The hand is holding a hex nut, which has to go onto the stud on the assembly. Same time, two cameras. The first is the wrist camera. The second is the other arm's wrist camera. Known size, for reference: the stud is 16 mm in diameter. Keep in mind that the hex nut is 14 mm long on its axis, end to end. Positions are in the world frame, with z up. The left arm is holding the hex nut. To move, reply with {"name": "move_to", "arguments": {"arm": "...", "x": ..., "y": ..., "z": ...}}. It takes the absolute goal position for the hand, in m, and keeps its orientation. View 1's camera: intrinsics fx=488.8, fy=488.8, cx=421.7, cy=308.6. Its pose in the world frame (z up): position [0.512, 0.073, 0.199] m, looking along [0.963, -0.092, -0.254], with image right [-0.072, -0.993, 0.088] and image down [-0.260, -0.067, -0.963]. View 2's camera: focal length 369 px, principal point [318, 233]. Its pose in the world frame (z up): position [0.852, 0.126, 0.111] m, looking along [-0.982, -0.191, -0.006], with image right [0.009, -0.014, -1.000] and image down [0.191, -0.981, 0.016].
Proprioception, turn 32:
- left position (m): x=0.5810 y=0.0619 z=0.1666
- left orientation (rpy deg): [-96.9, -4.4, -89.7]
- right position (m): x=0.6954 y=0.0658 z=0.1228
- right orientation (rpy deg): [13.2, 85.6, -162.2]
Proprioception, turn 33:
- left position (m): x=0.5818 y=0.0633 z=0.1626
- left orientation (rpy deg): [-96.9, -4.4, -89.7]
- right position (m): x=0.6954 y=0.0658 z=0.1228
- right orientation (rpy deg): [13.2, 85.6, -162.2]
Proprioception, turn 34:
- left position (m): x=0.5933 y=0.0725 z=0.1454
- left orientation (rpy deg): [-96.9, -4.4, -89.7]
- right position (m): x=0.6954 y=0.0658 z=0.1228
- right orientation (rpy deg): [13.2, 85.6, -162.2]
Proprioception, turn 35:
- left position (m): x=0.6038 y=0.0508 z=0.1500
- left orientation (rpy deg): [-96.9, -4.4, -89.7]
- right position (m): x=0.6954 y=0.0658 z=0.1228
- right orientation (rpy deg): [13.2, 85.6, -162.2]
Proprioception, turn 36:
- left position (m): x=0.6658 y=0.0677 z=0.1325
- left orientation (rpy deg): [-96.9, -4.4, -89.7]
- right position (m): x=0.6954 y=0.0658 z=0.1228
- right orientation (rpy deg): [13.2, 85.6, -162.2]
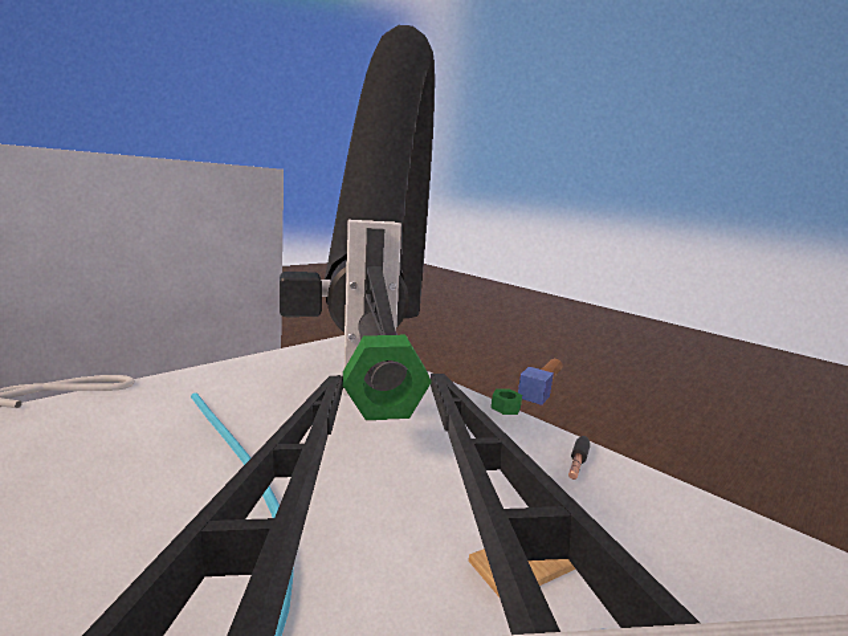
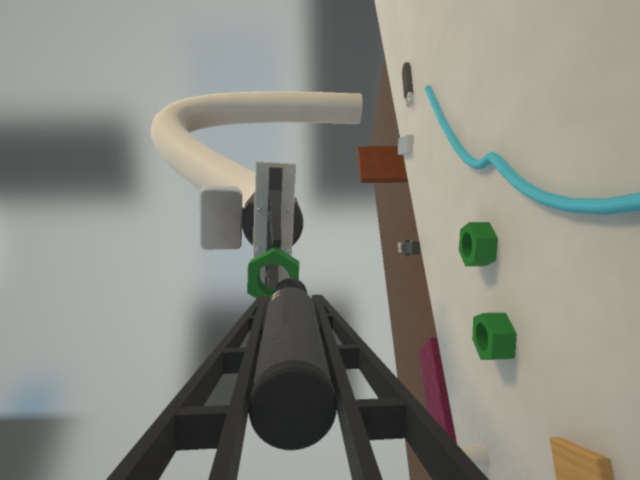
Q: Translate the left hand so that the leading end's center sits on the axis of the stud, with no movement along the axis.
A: {"name": "move_to", "arguments": {"arm": "left", "x": 0.6655, "y": 0.0635, "z": 0.1241}}
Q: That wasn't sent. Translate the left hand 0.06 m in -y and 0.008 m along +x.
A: {"name": "move_to", "arguments": {"arm": "left", "x": 0.6738, "y": 0.0077, "z": 0.1325}}
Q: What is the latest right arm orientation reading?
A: [13.2, 85.6, -162.2]
